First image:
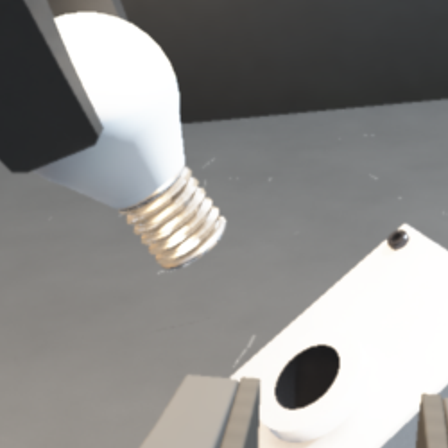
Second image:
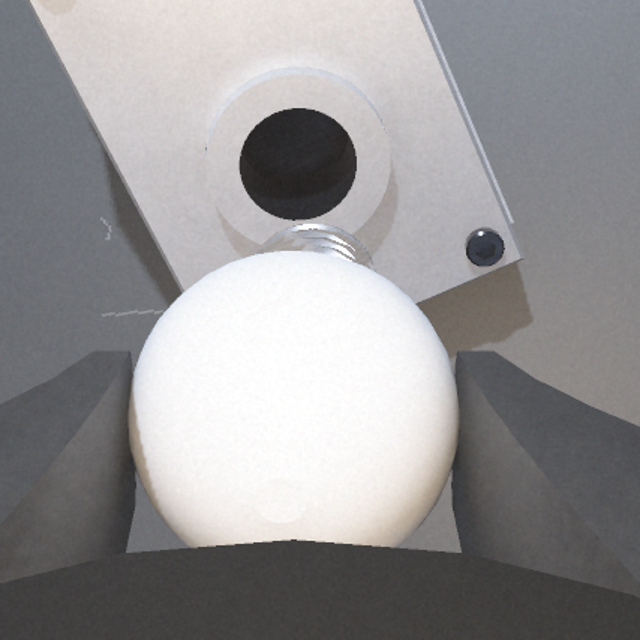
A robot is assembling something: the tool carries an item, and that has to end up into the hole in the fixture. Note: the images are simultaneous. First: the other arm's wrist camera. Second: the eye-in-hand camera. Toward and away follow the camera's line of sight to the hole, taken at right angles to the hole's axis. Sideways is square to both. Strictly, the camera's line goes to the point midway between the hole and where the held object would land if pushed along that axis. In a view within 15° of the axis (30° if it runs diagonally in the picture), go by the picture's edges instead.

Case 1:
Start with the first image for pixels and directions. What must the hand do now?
Tilt the item's tail end 4 degrees to the left and 5 degrees nearer to the camera, pivoting on its leading end. Then slide it straight in.
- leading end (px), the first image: [194, 244]
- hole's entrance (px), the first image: [307, 375]
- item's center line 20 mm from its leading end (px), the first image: [140, 171]
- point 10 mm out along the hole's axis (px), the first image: [284, 349]
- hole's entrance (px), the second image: [298, 165]
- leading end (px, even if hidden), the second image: [314, 281]
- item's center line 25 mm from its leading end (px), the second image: [301, 364]
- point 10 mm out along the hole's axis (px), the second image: [301, 186]
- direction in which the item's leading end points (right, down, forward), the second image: [0.07, -0.39, 0.92]
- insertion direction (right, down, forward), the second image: [-0.04, -0.41, 0.91]
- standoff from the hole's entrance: 46 mm
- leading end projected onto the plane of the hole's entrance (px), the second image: [298, 167]
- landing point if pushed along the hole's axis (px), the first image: [305, 376]
